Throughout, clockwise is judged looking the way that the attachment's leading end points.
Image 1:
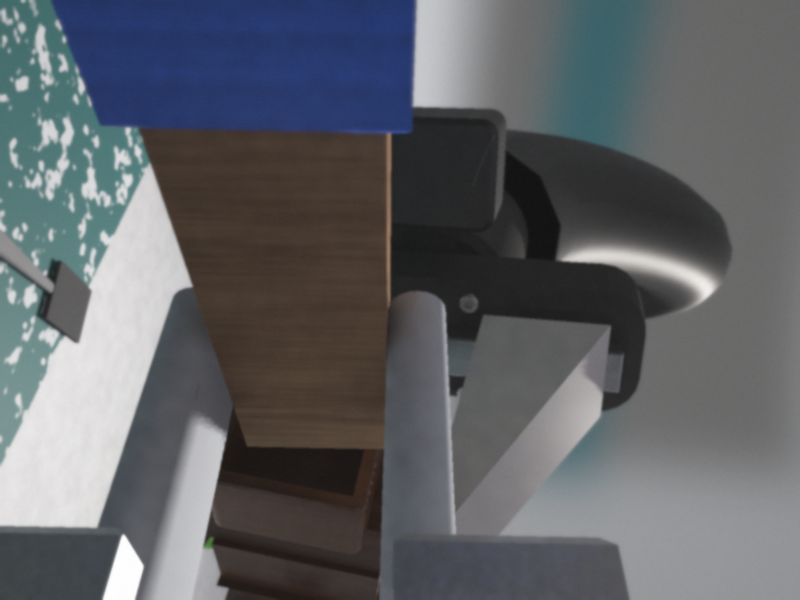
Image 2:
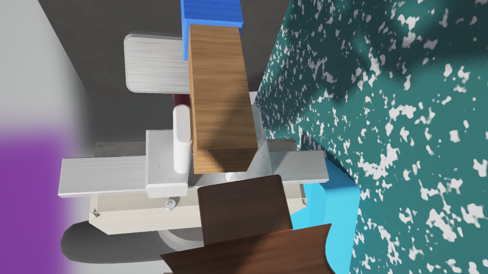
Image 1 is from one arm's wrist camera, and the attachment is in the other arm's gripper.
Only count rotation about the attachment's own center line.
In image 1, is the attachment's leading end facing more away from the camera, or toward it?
Toward
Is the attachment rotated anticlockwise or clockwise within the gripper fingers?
Clockwise
